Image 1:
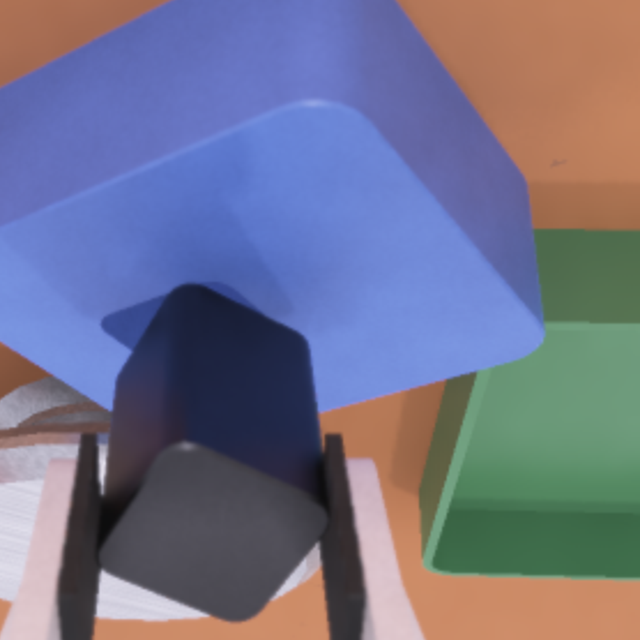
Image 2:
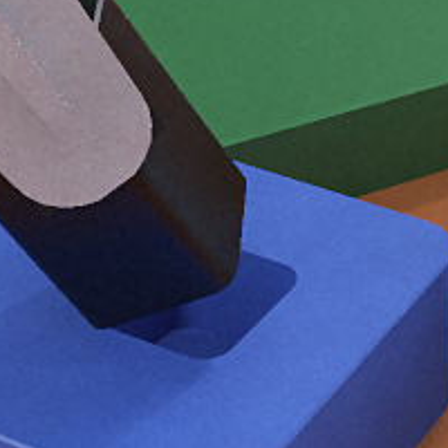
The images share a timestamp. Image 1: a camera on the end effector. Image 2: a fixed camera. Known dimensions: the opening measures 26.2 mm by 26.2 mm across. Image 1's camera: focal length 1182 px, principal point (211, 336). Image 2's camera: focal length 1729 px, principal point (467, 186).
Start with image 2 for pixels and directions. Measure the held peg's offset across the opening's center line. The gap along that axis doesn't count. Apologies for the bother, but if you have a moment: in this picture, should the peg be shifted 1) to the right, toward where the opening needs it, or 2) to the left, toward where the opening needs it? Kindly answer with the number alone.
1
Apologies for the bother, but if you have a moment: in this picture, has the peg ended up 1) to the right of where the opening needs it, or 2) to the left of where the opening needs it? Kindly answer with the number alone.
2
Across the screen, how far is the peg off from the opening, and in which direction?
2.6 mm to the left
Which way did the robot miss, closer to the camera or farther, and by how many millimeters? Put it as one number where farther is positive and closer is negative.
+1.8 mm
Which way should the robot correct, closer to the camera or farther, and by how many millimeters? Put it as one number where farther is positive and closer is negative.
-1.8 mm
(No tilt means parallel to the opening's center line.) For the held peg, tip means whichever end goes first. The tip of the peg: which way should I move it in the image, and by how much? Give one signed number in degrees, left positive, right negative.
26°
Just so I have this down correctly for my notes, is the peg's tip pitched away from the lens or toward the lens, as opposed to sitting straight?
Away
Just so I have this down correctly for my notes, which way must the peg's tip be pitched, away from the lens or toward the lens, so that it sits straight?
Toward
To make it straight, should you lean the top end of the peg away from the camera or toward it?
away
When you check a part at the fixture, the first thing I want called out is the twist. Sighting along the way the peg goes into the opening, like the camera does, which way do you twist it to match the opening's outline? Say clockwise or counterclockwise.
clockwise
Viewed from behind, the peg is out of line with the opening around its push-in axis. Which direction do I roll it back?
Clockwise
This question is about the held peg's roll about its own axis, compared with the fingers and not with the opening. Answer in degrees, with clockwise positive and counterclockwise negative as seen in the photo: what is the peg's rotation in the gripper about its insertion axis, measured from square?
+29°
